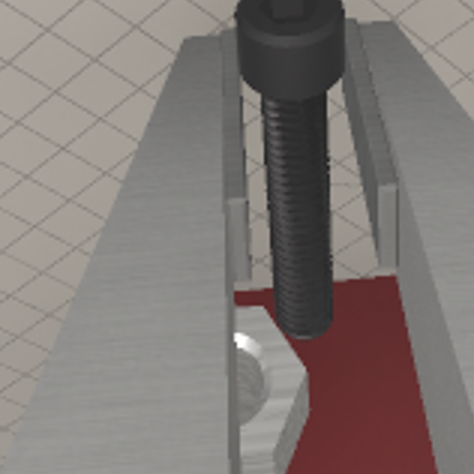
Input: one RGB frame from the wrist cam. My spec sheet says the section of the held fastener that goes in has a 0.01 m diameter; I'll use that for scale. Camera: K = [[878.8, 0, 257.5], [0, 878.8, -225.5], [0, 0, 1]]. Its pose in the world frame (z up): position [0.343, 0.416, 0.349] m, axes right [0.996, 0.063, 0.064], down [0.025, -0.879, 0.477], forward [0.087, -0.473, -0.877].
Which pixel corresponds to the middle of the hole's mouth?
[227, 378]
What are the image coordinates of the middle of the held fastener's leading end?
[304, 313]
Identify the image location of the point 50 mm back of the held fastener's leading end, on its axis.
[292, 72]
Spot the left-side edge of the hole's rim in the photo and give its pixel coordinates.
[192, 384]
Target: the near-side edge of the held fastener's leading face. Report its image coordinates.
[309, 341]
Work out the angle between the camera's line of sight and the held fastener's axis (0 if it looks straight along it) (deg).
37°
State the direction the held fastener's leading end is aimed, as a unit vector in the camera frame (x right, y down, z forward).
[0.05, 0.93, 0.37]
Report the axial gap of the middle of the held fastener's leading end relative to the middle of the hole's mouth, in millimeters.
1.8 mm
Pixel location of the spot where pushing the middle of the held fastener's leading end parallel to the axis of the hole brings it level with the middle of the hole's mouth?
[305, 319]
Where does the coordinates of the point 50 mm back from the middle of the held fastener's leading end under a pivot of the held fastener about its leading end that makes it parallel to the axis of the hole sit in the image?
[288, 105]
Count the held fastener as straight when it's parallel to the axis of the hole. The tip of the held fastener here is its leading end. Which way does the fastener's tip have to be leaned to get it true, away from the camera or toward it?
Away
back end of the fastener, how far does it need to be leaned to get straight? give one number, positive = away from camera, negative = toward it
-7°
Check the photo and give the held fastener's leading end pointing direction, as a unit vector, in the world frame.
[0.11, -0.99, 0.12]
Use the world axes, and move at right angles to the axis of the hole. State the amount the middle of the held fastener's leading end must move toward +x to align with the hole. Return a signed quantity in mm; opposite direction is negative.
-13.1
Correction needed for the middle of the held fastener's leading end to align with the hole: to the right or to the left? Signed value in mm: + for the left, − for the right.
13.6
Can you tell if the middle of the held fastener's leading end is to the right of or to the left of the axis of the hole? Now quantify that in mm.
right, 13.6 mm
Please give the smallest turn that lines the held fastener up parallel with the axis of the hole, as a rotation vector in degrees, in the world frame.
[7, 1, 1]
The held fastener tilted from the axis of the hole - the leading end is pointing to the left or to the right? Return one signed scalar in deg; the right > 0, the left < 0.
-2
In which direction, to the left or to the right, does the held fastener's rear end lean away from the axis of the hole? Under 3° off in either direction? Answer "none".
none
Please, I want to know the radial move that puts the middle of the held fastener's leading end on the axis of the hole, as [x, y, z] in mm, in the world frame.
[-13.1, -1.8, 7.8]
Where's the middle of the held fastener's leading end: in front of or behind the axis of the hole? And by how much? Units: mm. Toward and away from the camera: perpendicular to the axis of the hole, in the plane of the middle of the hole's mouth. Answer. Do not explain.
behind, 7.1 mm
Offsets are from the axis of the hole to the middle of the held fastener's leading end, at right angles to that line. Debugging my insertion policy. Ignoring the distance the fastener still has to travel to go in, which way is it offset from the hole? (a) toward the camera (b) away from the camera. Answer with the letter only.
b
